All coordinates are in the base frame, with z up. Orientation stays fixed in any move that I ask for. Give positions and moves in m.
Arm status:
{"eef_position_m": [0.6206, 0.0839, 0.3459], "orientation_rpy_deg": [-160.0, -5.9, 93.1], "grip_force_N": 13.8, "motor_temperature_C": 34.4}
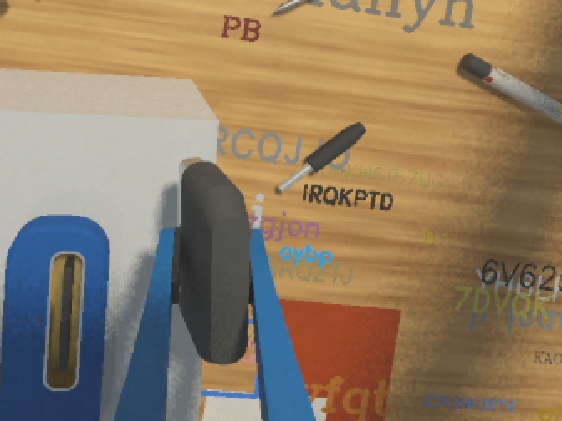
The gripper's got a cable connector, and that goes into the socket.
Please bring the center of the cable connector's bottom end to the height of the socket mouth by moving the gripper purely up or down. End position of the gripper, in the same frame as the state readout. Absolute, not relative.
[0.6206, 0.0839, 0.3348]
